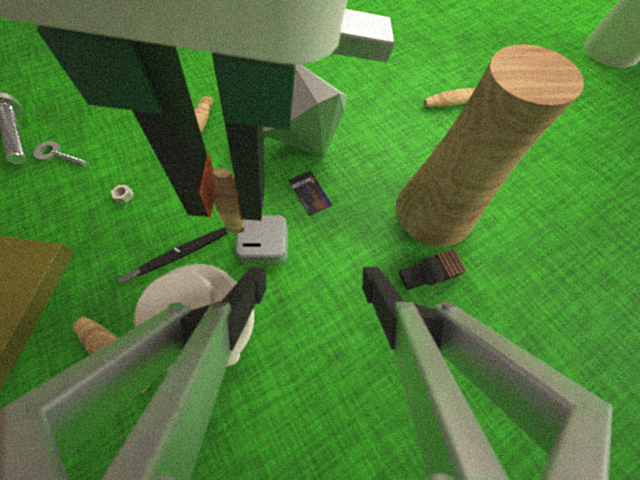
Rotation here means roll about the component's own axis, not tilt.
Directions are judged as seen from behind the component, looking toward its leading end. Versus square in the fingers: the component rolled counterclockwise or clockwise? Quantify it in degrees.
0°
